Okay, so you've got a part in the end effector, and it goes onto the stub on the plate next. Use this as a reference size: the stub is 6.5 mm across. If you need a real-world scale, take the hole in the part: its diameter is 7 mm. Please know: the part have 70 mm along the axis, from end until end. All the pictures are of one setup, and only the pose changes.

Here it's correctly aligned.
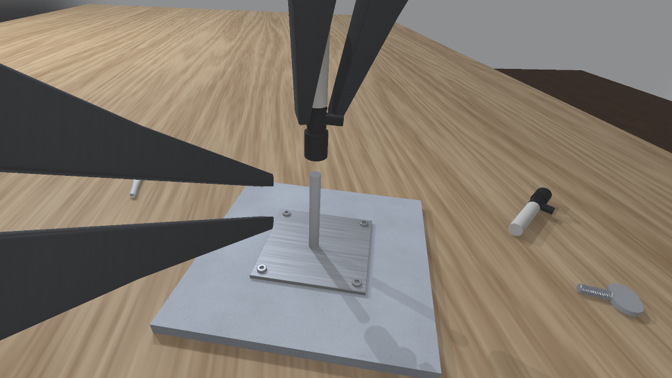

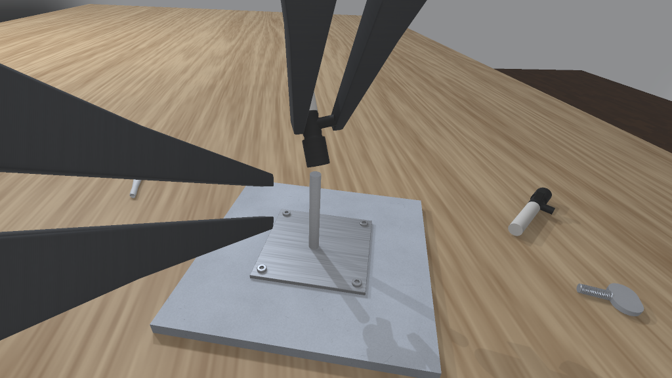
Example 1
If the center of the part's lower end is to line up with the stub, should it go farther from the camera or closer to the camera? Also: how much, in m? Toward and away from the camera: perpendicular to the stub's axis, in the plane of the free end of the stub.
0.0045 m farther
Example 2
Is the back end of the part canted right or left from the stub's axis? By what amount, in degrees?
12 deg left
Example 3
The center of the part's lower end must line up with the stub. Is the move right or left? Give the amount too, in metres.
0.0016 m left

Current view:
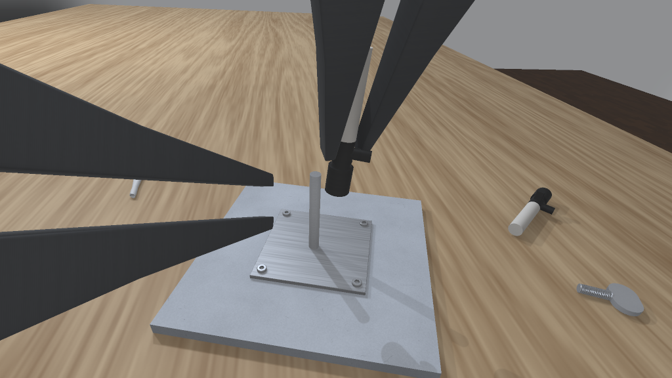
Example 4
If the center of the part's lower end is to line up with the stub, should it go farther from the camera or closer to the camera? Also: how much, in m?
0.0181 m farther
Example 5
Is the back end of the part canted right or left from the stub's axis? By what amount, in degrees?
5 deg right
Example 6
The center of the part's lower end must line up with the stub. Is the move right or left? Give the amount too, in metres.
0.0119 m left

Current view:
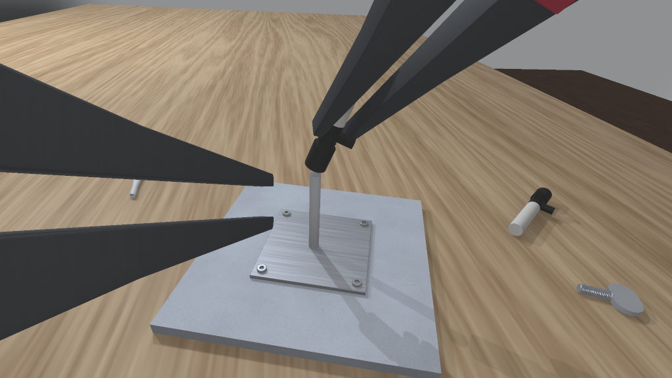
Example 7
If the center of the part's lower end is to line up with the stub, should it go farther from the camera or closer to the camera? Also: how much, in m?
0.0012 m closer
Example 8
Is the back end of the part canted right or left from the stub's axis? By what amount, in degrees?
20 deg right
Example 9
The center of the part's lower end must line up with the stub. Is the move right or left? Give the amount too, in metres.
0.0003 m right

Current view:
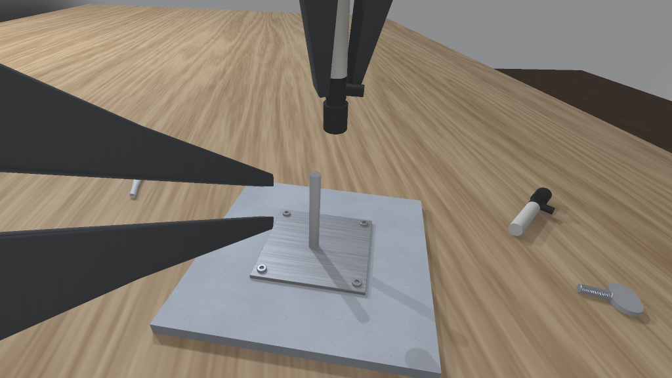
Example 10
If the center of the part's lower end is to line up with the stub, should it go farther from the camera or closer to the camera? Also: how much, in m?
0.0031 m closer
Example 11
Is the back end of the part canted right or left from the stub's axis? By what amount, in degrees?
2 deg left
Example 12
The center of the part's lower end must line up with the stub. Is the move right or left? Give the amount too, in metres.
0.0097 m left

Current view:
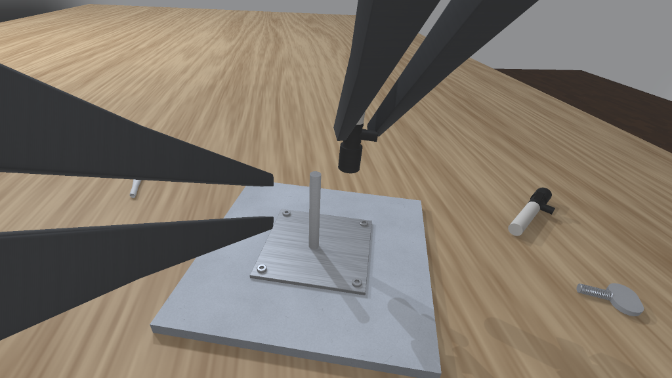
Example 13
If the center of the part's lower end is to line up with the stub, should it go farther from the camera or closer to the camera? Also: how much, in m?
0.0080 m closer
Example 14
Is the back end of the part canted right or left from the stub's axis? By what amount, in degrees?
2 deg right
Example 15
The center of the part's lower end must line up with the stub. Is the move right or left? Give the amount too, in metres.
0.0188 m left

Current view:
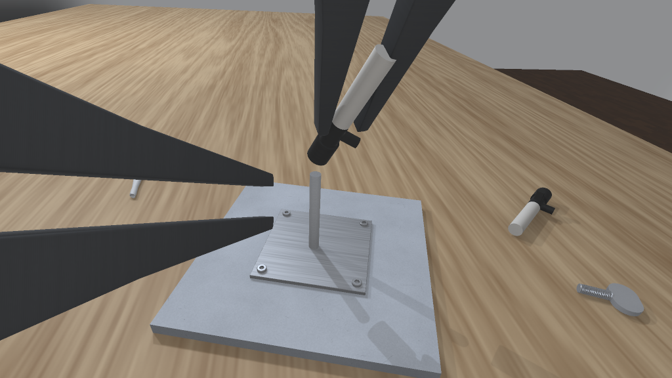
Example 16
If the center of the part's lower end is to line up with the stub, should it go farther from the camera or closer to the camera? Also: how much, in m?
0.0027 m closer
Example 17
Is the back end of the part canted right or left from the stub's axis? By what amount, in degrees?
22 deg right
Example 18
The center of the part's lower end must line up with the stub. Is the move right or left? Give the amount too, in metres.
0.0010 m left

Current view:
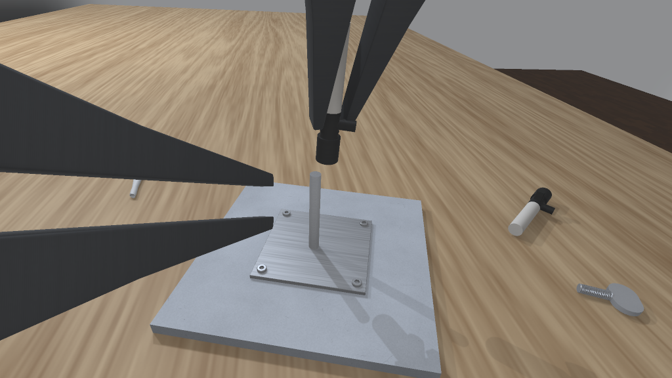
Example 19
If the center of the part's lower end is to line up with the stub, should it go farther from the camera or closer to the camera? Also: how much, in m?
0.0033 m closer
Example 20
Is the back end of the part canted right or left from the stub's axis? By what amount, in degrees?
2 deg right
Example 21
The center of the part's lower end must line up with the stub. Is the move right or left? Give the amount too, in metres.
0.0061 m left
